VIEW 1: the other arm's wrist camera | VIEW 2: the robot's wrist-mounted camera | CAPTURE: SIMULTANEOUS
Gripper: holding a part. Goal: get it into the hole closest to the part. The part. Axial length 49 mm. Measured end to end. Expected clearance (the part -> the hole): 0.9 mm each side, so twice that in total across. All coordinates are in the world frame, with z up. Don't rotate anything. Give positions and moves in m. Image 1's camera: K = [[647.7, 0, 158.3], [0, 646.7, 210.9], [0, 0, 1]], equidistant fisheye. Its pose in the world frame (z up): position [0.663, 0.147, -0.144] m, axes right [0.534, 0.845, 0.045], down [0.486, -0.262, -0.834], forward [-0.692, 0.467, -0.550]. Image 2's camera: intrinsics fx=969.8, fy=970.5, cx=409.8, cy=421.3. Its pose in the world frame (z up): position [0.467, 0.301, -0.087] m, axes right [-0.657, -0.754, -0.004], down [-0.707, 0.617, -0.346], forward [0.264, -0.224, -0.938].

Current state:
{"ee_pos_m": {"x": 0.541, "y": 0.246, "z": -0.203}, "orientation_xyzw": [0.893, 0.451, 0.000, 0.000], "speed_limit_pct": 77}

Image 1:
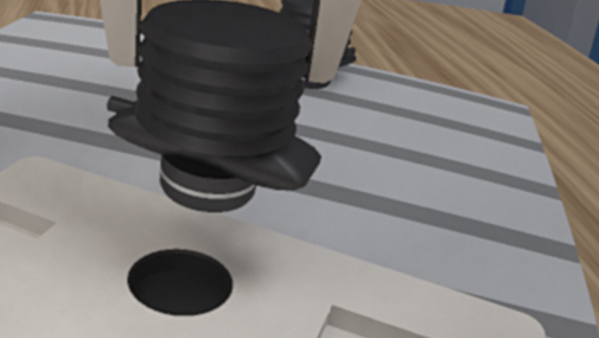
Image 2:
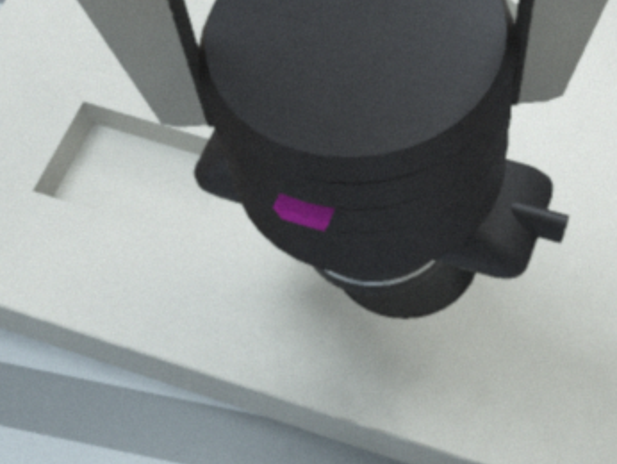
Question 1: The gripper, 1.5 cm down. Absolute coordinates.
{"x": 0.541, "y": 0.246, "z": -0.218}
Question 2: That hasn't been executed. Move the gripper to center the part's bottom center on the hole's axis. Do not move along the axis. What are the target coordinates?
{"x": 0.546, "y": 0.235, "z": -0.203}
